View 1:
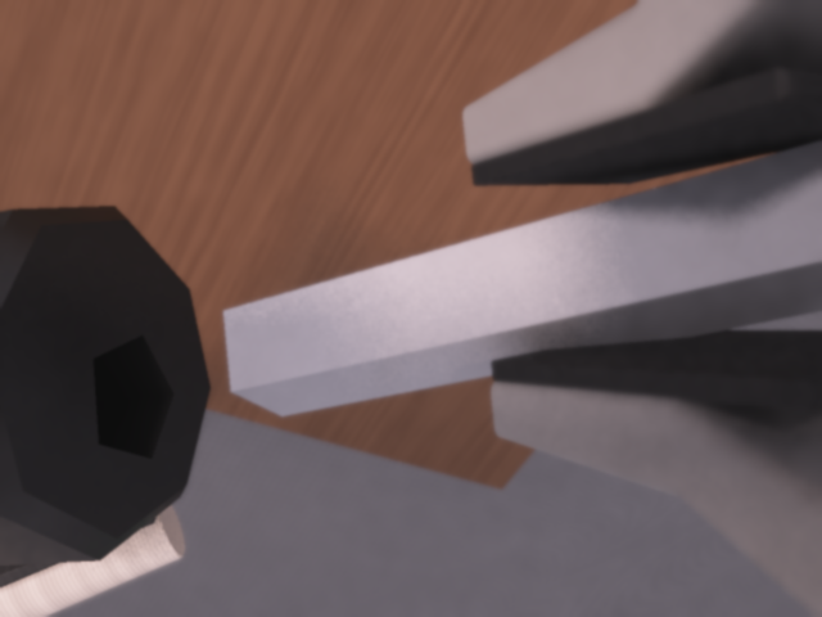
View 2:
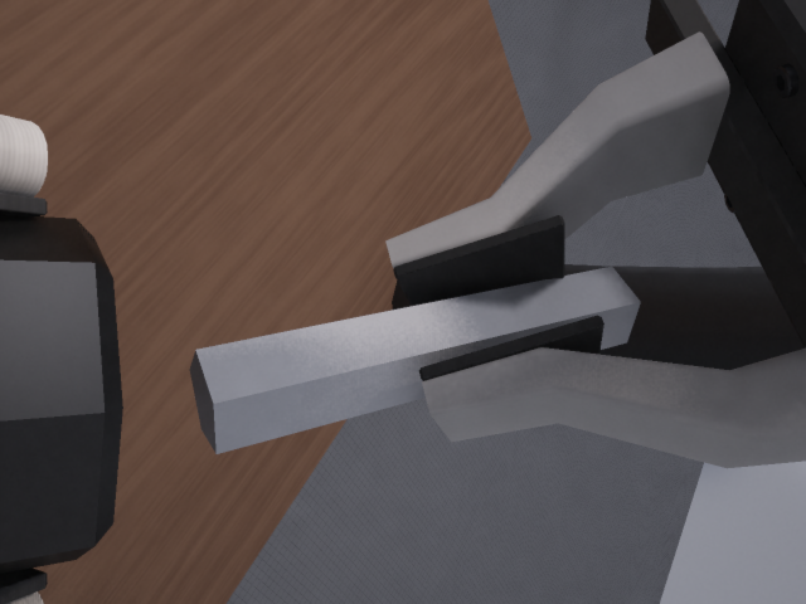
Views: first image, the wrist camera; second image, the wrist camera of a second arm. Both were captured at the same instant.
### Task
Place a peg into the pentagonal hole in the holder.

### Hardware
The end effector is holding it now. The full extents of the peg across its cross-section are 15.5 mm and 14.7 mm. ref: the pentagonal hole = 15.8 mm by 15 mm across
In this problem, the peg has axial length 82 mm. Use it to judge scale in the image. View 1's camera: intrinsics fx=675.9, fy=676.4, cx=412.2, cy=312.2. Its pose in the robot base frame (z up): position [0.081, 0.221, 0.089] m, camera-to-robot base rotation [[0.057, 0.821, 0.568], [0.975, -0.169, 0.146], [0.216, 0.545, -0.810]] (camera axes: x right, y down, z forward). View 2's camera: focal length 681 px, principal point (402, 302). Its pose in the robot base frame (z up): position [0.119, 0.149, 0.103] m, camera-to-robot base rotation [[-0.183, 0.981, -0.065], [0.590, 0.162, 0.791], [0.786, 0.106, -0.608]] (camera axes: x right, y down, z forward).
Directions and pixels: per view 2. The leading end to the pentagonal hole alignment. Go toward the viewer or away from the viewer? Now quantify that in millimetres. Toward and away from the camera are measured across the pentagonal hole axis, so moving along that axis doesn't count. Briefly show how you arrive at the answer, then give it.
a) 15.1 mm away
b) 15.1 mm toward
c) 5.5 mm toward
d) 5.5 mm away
View 2: leading end at (202, 401), pentagonal hole at (95, 417)
View 1: leading end at (262, 354), pentagonal hole at (134, 397)
Let g be the gap along the axis, d the offset away from view 2's camera, and s the offset downward in view 2
s ≈ -1.1 mm
In view 2 it looks 14.6 mm out along the axis: 0.99 g - 0.14 d = 14.6
In view 1 it looks 15.1 mm out along the axis: 0.8 g + 0.54 d + 0.27 s = 15.1
Solving: g = 15.5 mm, d = 5.5 mm
Final answer: c
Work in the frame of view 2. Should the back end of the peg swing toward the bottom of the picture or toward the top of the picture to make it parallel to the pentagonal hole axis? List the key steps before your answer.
Leading end at (202, 401)
50 mm back along its center line: (481, 335)
If it were straight, that would be at (469, 380)
The difference has a component of 42.4 px toward the top of the picture
At about 5.44 px/mm, that's 42.4 / 5.44 = 7.8 mm
Its back end leans asin(7.8 / 50) = 9° that way, so its leading end points toward the bottom of the picture
Final answer: Down
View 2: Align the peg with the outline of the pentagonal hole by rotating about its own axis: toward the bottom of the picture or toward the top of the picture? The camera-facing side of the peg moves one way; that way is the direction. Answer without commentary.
Down
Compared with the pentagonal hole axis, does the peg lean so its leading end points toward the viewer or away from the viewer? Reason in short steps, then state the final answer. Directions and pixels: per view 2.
Leading end at (202, 401)
50 mm back along its center line: (481, 335)
If it were straight, that would be at (469, 380)
The difference has a component of 19.8 px toward the viewer
At about 3.39 px/mm, that's 19.8 / 3.39 = 5.8 mm
Its back end leans asin(5.8 / 50) = 7° that way, so its leading end points away from the viewer
Final answer: Away
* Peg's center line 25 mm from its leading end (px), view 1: (445, 310)
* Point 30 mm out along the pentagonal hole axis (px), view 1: (363, 371)
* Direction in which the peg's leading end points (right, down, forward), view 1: [-0.89, 0.22, 0.40]
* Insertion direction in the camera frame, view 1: [-0.96, 0.13, 0.24]
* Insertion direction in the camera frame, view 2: [-0.84, 0.00, -0.54]
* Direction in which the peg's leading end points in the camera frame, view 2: [-0.88, 0.17, -0.45]
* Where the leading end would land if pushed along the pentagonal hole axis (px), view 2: (88, 410)
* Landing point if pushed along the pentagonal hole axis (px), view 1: (154, 368)
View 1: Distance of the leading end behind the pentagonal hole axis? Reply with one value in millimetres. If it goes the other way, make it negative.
+4.7
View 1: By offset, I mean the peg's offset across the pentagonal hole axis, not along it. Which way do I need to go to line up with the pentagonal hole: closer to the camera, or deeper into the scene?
Closer to the camera.
